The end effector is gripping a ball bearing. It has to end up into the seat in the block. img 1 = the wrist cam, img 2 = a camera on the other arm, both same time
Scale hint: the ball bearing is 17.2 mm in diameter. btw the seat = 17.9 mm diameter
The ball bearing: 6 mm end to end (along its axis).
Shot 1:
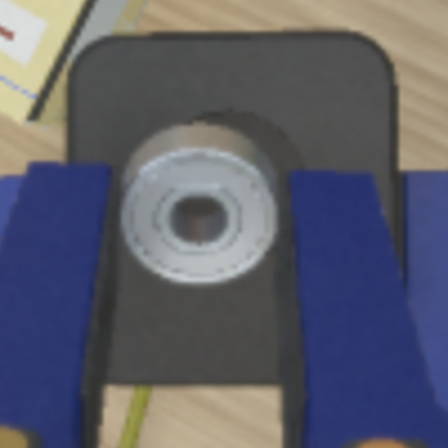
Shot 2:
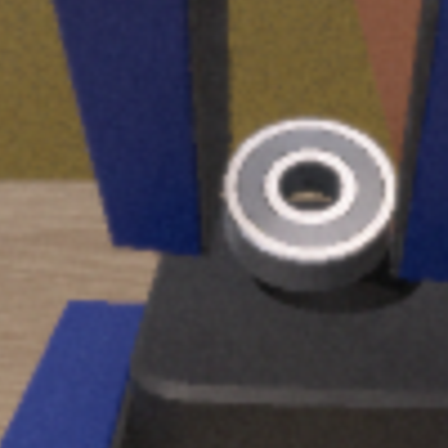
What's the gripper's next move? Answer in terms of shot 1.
Tilt the ball bearing's back end 2° to the left and 30° toward the top of the picture, pivoting on its leading end. Shift the ball bearing 3.0 mm to the right. Then slide it straight in.

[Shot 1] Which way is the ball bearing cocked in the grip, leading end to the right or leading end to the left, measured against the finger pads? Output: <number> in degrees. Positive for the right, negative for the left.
0
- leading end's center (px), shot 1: (199, 191)
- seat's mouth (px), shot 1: (229, 187)
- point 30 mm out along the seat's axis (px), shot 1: (216, 195)
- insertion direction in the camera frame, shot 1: [0.06, 0.12, 0.99]
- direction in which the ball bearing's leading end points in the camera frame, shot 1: [0.02, -0.38, 0.92]
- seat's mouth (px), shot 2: (337, 270)
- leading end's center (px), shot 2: (308, 219)
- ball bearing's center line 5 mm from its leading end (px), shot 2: (310, 190)
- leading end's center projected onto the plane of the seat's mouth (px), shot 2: (308, 271)
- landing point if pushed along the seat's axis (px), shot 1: (202, 190)
